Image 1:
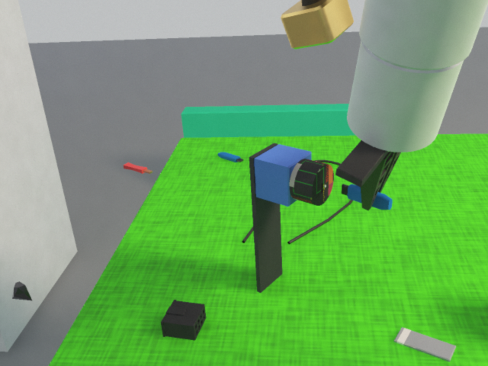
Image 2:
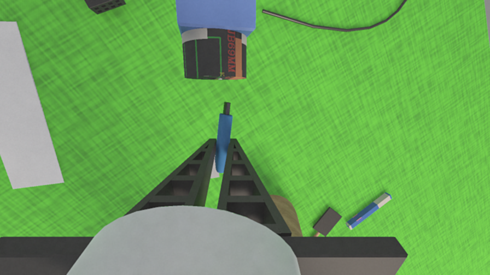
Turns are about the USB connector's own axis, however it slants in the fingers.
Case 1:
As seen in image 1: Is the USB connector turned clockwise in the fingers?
Yes

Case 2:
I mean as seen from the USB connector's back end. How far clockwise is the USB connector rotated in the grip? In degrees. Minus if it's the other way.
18
